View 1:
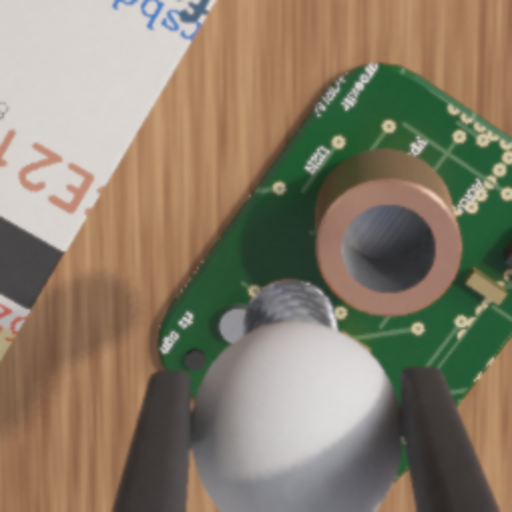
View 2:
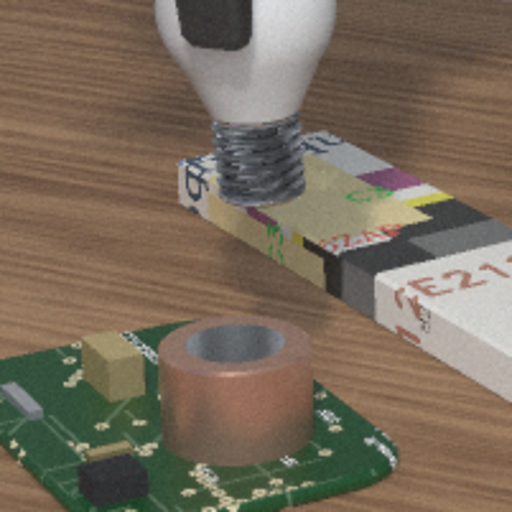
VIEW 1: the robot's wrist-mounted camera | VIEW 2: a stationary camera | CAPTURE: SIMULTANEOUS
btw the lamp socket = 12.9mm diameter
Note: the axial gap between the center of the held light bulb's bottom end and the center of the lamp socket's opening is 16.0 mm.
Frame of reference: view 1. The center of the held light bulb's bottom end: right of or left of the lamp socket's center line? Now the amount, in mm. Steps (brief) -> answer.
Leading end at (289, 320), lamp socket at (388, 249)
Gap along the axis ≈ 16.0 mm
Pushed straight in, it lands at (290, 269)
Its miss has a component of 99.3 px left
Scale that way ≈ 7.29 px/mm
Offset = 99.3 / 7.29 = 13.6 mm
Answer: 13.6 mm left
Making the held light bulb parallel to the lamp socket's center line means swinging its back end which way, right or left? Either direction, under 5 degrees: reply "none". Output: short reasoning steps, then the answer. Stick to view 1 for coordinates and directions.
Leading end at (289, 320)
30 mm back along its center line: (297, 450)
If it were straight, that would be at (287, 442)
The difference has a component of 9.3 px right
At about 9.28 px/mm, that's 9.3 / 9.28 = 1.0 mm
Its back end leans asin(1.0 / 30) = 2° that way, so its leading end points left
Answer: none
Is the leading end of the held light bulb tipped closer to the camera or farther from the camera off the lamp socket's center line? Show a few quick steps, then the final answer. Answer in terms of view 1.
If it were straight, the held light bulb would be seen about 25° from end-on
It's seen about 27° from end-on
Its back end leans 27 - 25 = 2° farther from the camera, so its leading end points closer to the camera
Answer: closer
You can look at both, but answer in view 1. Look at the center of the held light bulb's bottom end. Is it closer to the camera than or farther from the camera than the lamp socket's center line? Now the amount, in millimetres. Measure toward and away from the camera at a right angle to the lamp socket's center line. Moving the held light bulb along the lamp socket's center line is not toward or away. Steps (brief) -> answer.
View 1: leading end at (289, 320), lamp socket at (388, 249)
View 2: leading end at (262, 193), lamp socket at (235, 343)
Let g be the gap along the axis, d the offset away from view 1's camera, and s the offset to the right in view 1
s ≈ -13.6 mm
In view 1 it looks 7.2 mm out along the axis: 0.38 g + 0.92 d + 0.08 s = 7.2
In view 2 it looks 19.9 mm out along the axis: 0.92 g + 0.18 d - 0.34 s = 19.9
Solving: g = 16.1 mm, d = 2.3 mm
Answer: 2.3 mm farther
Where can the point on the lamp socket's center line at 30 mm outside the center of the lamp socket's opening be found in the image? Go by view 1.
(403, 348)
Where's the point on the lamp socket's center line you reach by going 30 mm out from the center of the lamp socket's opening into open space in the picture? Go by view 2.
(226, 126)
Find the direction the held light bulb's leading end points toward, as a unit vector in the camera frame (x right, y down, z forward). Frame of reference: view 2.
[0.02, 0.94, 0.35]
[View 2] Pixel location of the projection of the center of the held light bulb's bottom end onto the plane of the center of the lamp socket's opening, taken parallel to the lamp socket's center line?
(266, 304)
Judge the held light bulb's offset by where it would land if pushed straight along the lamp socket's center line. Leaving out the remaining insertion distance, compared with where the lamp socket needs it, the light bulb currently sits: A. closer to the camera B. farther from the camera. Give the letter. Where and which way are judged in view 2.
B
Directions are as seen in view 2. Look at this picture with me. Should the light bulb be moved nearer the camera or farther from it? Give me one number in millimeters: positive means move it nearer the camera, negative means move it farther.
+13.1 mm
